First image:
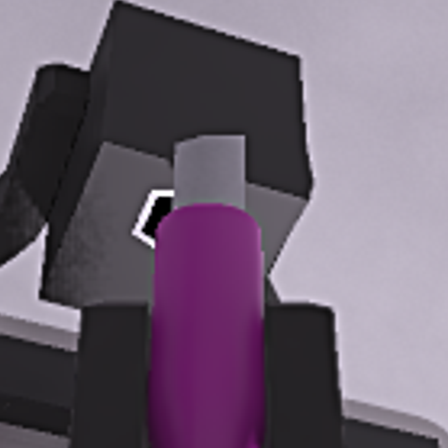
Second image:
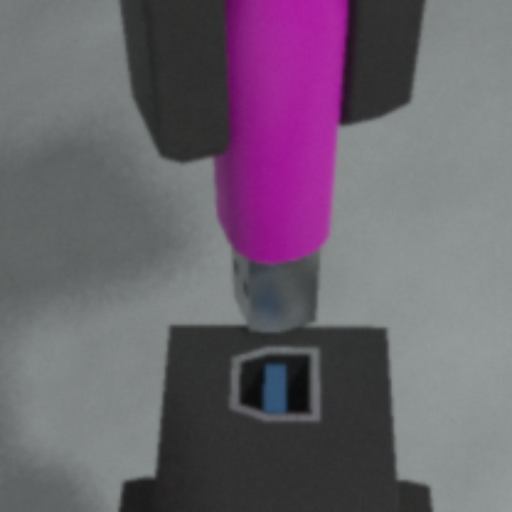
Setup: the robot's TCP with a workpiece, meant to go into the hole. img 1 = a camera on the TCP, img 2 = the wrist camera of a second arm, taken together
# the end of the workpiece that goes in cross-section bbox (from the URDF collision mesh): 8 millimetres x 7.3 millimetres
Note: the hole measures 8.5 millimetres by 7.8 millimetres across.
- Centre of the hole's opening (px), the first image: (181, 222)
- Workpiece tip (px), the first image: (209, 162)
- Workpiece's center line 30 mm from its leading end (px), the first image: (206, 382)
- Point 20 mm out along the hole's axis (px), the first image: (178, 356)
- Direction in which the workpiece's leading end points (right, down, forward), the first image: [0.03, -0.78, 0.63]
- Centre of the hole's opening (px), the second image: (275, 383)
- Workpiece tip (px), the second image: (272, 306)
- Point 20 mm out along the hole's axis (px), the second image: (277, 237)
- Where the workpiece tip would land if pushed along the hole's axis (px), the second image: (272, 312)
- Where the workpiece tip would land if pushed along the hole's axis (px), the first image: (209, 156)
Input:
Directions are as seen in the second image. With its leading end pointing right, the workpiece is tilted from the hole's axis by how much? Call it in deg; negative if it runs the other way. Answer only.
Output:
0.0
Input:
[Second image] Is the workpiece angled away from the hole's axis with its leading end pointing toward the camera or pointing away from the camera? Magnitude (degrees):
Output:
Away, 1.3°
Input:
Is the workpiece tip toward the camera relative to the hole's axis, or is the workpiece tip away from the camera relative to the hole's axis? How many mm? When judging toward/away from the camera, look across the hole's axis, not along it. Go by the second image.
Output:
Away, 10 mm
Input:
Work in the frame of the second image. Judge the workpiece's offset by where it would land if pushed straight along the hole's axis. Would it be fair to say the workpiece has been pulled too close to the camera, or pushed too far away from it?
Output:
pushed
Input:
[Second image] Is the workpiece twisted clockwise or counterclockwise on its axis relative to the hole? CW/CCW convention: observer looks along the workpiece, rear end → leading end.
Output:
Counterclockwise
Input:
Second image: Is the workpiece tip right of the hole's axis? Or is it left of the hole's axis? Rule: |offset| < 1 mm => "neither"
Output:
neither
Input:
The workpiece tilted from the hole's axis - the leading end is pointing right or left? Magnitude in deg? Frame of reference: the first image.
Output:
Right, 0.4°
